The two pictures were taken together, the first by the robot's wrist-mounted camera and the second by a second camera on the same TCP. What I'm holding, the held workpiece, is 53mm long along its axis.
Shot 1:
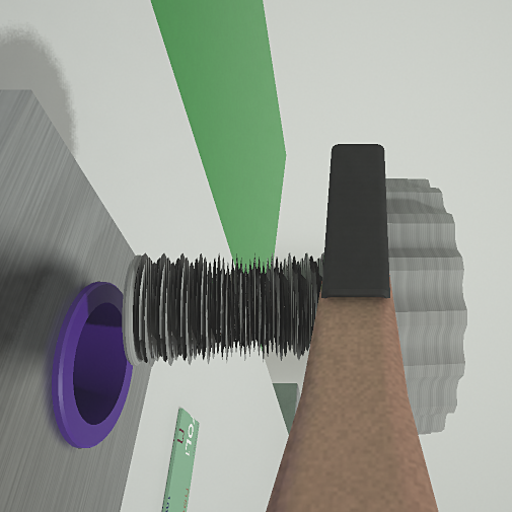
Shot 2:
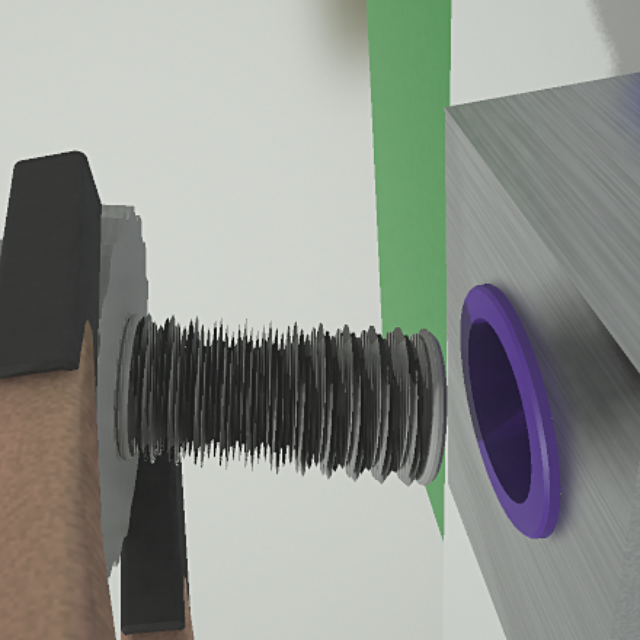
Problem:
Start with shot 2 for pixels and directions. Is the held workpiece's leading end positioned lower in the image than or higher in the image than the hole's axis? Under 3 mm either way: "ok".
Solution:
ok

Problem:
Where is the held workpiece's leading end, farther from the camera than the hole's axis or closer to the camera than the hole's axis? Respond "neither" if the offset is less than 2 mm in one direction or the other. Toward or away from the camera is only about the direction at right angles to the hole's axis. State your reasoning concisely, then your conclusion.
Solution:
Shot 2: tip at (430, 407), hole at (496, 408)
Shot 1: tip at (132, 309), hole at (103, 362)
Let g be the gap along the axis, d the offset away from shot 2's camera, and s the offset downward in shot 2
s ≈ -1.1 mm
In shot 2 it looks 7.6 mm out along the axis: 0.97 g + 0.24 d = 7.6
In shot 1 it looks -9.0 mm across the axis (down is positive): -0.91 d + 0.41 s = -9.0
Solving: g = 5.5 mm, d = 9.4 mm
Final answer: farther

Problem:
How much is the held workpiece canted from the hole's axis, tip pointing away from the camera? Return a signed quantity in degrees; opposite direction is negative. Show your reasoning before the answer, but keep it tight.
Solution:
If it were straight, the held workpiece would be seen about 80° from end-on
It's seen about 78° from end-on
Its rear end leans 80 - 78 = 2° closer to the camera, so its tip points farther from the camera
Final answer: 2

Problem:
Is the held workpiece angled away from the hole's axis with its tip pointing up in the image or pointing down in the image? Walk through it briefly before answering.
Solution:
Tip at (430, 407)
30 mm back along its center line: (191, 390)
If it were straight, that would be at (194, 437)
The difference has a component of 46.2 px up in the image
At about 7.75 px/mm, that's 46.2 / 7.75 = 6.0 mm
Its rear end leans asin(6.0 / 30) = 12° that way, so its tip points down in the image
Final answer: down
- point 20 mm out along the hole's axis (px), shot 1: (216, 362)
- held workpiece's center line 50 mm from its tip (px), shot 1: (407, 303)
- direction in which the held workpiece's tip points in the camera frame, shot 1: [-0.98, -0.01, -0.20]
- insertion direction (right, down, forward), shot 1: [-1.00, 0.00, 0.00]
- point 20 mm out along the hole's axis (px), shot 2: (318, 431)
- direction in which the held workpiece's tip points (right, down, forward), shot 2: [0.99, 0.05, -0.15]
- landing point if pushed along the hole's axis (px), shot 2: (475, 401)
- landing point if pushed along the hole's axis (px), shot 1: (101, 309)

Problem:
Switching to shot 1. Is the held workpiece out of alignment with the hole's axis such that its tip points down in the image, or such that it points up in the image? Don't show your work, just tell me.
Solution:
down

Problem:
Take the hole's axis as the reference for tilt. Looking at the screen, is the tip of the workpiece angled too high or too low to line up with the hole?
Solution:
Too low

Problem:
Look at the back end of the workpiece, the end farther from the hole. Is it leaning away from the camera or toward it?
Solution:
Away

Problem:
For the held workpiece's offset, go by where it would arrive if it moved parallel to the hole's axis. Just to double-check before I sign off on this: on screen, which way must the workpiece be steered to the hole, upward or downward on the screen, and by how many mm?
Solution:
Downward, 9.1 mm

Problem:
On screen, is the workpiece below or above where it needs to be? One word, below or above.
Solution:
above
